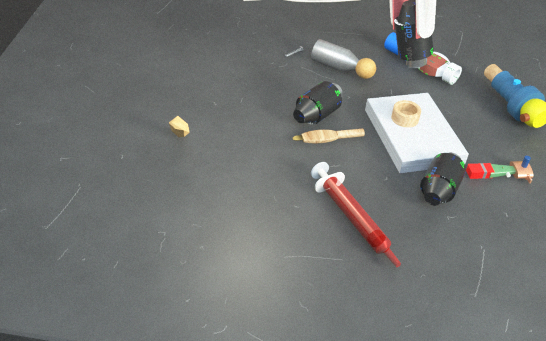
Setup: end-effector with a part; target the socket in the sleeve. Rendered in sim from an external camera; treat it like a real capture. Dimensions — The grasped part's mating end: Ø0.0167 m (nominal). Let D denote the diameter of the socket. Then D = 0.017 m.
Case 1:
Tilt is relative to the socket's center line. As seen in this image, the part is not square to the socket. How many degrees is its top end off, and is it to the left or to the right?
18 degrees, to the left

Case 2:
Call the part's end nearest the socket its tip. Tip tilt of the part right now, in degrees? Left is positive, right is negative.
-18°

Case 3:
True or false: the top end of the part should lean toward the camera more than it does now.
True

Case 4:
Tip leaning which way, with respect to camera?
Toward the camera.

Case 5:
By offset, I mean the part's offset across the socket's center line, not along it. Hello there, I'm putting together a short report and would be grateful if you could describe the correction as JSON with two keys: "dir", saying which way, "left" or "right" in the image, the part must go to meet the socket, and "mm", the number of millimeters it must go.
{"dir": "right", "mm": 1.6}

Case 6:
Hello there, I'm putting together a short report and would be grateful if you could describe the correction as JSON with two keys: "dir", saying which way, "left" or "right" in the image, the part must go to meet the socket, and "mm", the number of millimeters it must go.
{"dir": "right", "mm": 1.6}

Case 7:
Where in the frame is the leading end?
[416, 63]

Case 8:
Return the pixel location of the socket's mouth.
[407, 108]

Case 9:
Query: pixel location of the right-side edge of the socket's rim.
[417, 110]

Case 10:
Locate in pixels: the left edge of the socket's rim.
[397, 106]

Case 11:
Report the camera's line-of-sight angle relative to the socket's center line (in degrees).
54

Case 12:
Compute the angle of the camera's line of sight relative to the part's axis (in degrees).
64

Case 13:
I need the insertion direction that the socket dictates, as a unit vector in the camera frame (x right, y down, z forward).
[-0.07, 0.73, 0.68]

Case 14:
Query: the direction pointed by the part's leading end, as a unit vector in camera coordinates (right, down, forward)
[0.19, 0.83, 0.53]

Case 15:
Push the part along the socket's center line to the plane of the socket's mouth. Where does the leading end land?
[406, 107]

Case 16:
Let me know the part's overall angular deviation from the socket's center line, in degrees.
18
